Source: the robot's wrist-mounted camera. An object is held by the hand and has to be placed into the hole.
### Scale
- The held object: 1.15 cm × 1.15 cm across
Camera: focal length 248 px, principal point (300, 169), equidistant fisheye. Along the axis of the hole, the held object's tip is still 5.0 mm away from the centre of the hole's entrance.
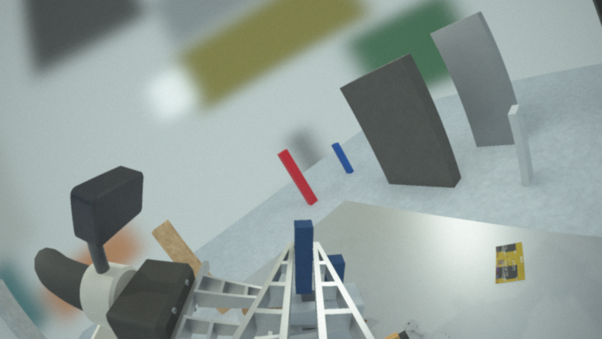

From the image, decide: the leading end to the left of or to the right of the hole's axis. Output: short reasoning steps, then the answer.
Leading end at (303, 289), hole at (309, 295)
Gap along the axis ≈ 5.0 mm
Pushed straight in, it lands at (303, 294)
Its miss has a component of 6.5 px left
Scale that way ≈ 1.35 px/mm
Offset = 6.5 / 1.35 = 4.8 mm
Answer: Left

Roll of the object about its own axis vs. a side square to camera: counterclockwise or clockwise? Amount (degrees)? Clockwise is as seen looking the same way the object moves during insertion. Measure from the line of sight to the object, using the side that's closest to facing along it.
Counterclockwise, 5°

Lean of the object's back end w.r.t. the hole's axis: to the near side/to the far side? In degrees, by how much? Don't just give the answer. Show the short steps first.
If it were straight, the object would be seen about 48° from end-on
It's seen about 48° from end-on
Its back end leans 48 - 48 = 0°
Answer: 0°

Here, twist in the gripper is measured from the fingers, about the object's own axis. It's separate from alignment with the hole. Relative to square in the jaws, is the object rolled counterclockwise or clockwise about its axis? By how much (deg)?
Counterclockwise, 5°

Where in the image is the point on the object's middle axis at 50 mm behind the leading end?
(303, 231)

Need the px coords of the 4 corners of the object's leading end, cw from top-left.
(295, 285), (309, 284), (311, 293), (296, 294)

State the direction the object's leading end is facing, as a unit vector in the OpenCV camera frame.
[0.00, 0.97, 0.24]
